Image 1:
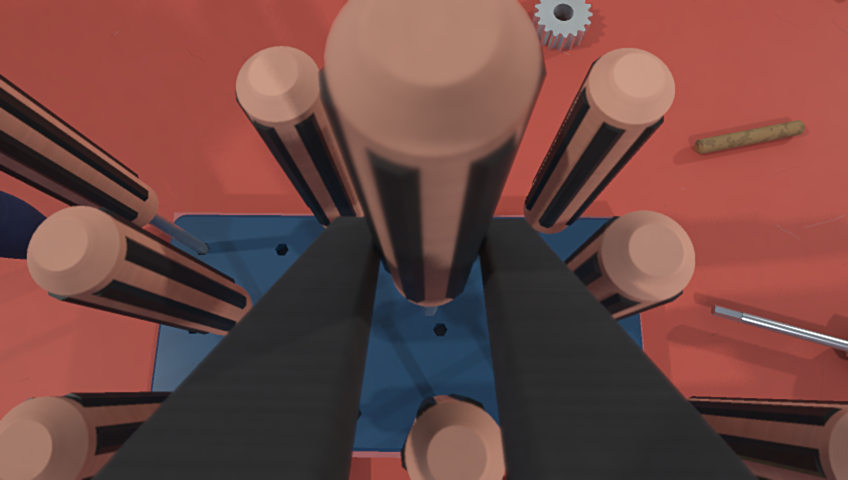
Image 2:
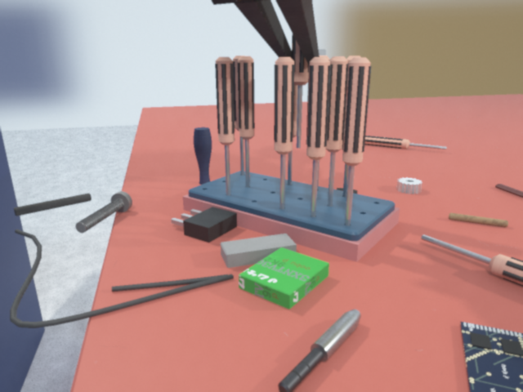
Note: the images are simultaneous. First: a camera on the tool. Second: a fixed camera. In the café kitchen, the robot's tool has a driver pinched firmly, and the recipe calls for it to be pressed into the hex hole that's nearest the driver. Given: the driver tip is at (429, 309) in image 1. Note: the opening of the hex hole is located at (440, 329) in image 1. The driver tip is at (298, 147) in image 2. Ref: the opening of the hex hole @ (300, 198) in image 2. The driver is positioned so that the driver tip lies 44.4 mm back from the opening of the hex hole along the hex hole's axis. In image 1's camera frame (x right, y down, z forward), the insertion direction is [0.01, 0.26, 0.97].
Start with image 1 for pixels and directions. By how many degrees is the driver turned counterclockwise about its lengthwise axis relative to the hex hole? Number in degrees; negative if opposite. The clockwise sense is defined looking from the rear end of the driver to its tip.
0
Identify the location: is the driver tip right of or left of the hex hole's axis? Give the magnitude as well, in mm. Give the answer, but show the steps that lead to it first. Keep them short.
Tip at (429, 309), hex hole at (440, 329)
Gap along the axis ≈ 44.4 mm
Pushed straight in, it lands at (429, 326)
Its miss has a component of 10.7 px left
Scale that way ≈ 2.86 px/mm
Offset = 10.7 / 2.86 = 3.7 mm
Answer: 3.7 mm left
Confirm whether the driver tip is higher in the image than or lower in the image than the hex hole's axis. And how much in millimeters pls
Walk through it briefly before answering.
Tip at (429, 309), hex hole at (440, 329)
Gap along the axis ≈ 44.4 mm
Pushed straight in, it lands at (429, 326)
Its miss has a component of 3.1 px up in the image
Scale that way ≈ 2.88 px/mm
Offset = 3.1 / 2.88 = 1.1 mm
Answer: 1.1 mm higher
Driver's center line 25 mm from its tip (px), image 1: (429, 294)
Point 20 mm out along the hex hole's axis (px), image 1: (441, 323)
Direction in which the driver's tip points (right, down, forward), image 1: [0.01, 0.26, 0.97]
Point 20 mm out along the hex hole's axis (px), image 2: (300, 176)
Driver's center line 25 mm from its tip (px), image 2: (299, 117)
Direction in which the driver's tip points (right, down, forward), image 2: [0.01, 0.94, 0.34]
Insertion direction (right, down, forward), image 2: [0.01, 0.94, 0.34]
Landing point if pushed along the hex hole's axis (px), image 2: (297, 197)
